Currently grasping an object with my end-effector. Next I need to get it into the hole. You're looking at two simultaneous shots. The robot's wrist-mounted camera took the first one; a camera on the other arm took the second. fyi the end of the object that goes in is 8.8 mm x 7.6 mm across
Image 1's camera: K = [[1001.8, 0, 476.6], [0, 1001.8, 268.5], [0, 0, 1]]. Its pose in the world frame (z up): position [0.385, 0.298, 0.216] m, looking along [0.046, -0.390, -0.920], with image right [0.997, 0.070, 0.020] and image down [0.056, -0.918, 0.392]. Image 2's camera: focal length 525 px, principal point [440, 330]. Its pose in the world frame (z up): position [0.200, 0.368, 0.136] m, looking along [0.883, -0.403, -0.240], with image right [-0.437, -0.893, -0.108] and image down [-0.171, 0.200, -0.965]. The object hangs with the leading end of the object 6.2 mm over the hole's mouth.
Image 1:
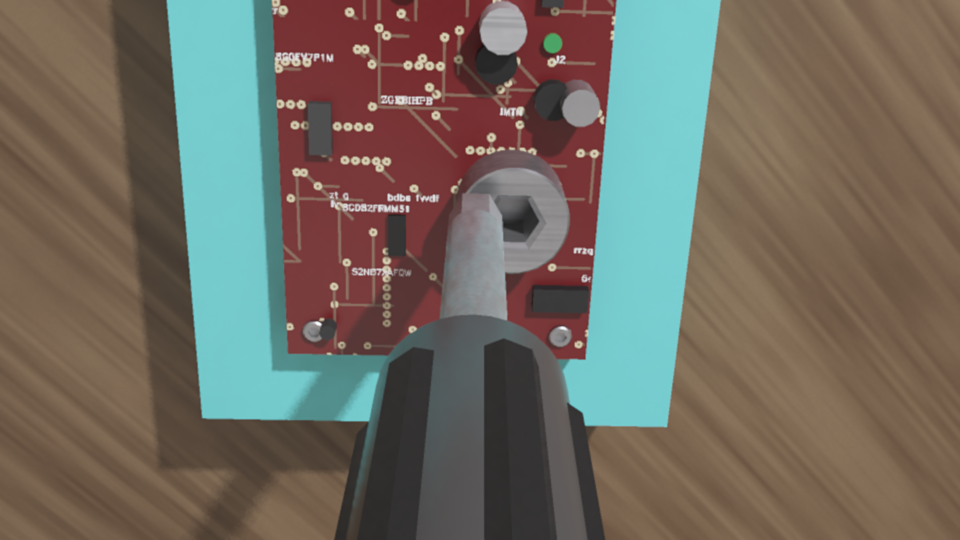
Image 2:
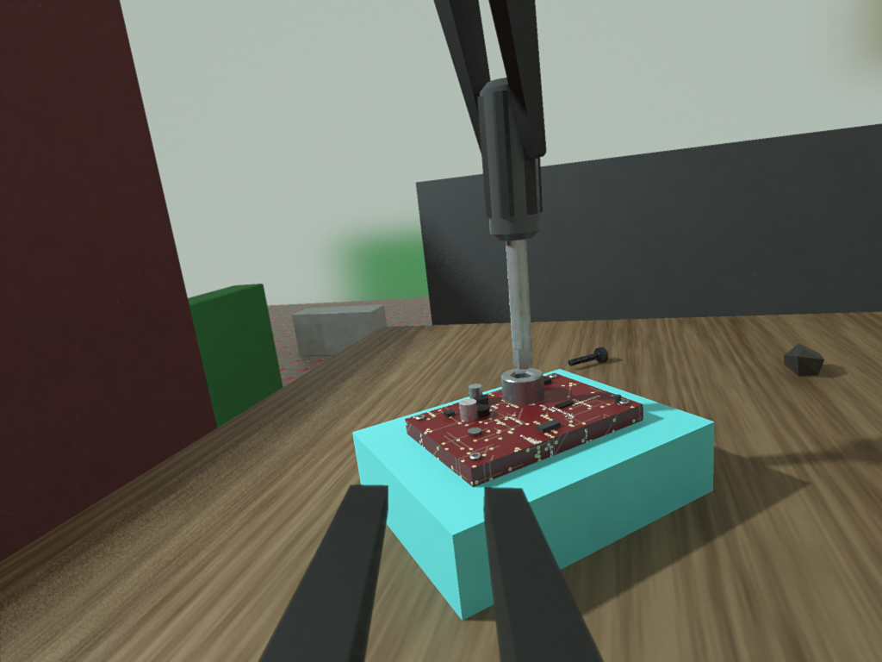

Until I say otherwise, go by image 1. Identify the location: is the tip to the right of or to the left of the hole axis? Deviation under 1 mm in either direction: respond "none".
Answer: left
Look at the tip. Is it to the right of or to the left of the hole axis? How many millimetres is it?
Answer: 6.3 mm left
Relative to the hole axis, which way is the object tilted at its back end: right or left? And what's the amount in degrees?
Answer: 1 degree left
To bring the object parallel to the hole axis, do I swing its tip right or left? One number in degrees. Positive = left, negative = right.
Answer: 1
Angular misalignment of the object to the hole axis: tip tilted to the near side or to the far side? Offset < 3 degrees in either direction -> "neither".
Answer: neither
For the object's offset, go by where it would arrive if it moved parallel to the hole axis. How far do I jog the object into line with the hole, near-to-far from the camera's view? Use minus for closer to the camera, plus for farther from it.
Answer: +4.6 mm
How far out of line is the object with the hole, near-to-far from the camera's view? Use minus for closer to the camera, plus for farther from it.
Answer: -4.6 mm
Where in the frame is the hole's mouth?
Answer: [513, 222]
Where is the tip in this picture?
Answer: [475, 214]
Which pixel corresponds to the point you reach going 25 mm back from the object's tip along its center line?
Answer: [474, 273]
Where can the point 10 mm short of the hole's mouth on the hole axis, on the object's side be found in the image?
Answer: [516, 243]
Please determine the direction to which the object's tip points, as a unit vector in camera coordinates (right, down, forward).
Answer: [0.01, -0.39, 0.92]
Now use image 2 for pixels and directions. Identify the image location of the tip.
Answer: [523, 366]
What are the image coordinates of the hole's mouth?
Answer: [521, 374]
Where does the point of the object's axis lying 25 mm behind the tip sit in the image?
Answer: [520, 313]
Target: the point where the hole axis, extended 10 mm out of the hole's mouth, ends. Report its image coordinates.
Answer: [520, 354]
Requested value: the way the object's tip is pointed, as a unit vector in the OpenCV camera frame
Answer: [0.10, 0.96, 0.26]
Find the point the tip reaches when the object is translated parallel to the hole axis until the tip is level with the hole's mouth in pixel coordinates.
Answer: [524, 379]
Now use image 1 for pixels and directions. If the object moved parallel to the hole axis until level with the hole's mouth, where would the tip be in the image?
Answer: [474, 202]
